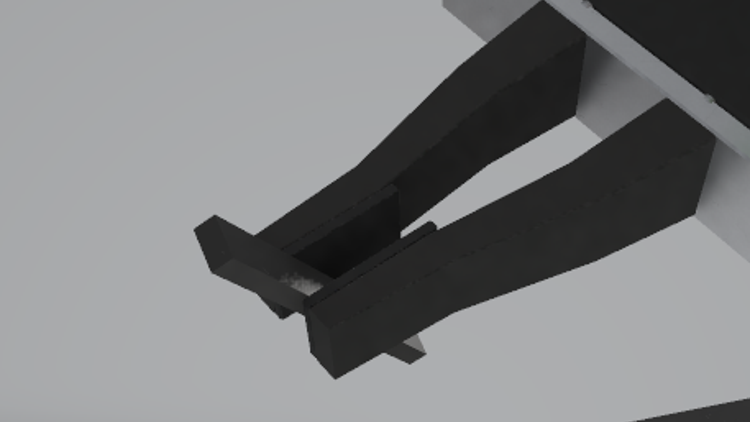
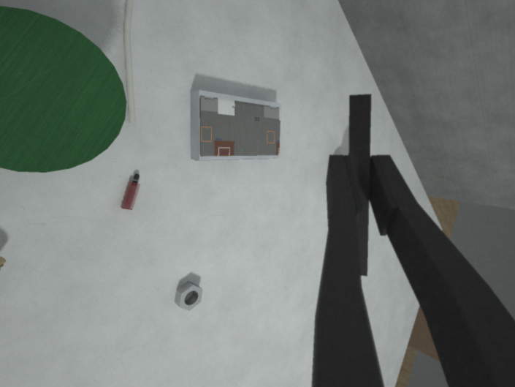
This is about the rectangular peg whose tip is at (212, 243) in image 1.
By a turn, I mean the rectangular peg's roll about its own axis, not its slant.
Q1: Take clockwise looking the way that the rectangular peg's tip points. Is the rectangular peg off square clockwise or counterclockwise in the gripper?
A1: Counterclockwise
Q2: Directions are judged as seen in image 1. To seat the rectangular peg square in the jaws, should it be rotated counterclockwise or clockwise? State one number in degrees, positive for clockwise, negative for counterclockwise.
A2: -18.3
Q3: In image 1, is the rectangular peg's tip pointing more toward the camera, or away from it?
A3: Toward
